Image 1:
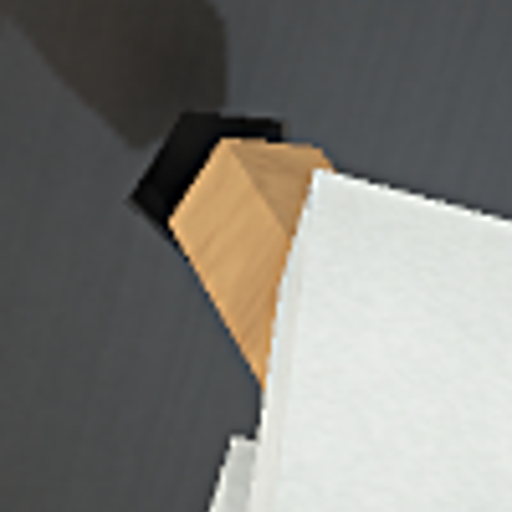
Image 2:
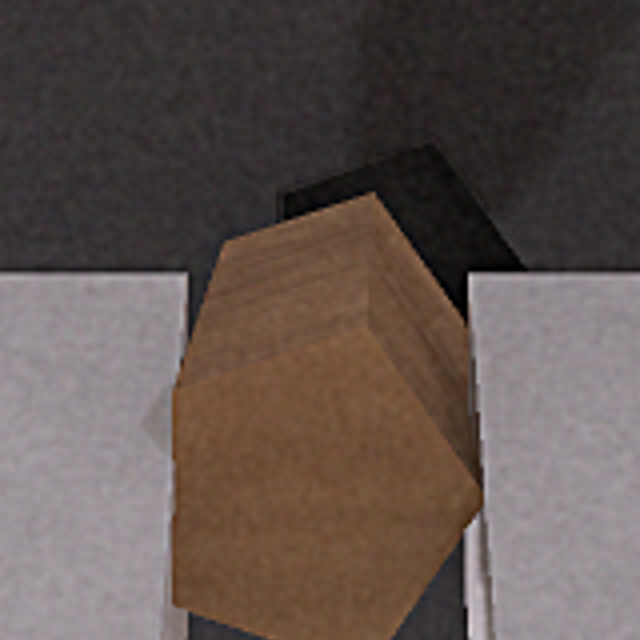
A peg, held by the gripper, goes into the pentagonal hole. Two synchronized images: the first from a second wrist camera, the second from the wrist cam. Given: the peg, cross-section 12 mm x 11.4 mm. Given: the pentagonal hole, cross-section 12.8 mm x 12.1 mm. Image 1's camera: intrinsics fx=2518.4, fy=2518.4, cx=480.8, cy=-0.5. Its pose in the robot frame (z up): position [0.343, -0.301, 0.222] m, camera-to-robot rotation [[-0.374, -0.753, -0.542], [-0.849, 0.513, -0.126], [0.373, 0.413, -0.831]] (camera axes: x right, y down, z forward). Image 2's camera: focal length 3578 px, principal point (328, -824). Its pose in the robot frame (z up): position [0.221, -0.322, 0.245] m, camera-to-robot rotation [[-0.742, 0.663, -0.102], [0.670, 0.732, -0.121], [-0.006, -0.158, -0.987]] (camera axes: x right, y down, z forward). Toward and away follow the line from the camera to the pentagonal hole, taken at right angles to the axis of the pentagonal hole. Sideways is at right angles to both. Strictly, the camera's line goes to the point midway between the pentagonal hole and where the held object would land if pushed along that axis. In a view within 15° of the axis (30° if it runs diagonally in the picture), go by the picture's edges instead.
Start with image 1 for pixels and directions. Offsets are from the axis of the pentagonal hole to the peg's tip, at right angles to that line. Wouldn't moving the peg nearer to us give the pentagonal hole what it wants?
No
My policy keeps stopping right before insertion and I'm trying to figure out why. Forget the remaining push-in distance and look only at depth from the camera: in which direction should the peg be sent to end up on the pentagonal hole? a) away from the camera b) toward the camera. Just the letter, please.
a
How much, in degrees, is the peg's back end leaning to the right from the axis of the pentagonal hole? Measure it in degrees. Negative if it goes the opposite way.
0
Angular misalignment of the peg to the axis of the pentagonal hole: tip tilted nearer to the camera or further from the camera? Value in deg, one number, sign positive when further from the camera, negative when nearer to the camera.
1
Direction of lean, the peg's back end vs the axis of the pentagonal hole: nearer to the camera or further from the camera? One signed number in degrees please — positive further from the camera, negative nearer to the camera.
-1
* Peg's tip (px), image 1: (252, 205)
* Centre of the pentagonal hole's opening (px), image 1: (217, 183)
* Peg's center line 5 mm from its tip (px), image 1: (274, 238)
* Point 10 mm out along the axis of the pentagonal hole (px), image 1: (257, 249)
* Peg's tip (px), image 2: (332, 323)
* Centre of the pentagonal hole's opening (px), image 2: (394, 275)
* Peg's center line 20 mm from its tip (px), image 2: (323, 400)
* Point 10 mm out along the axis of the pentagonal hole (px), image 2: (396, 306)
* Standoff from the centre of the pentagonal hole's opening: 9.1 mm
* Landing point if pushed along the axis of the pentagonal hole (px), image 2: (333, 294)
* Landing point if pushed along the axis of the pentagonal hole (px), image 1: (216, 147)
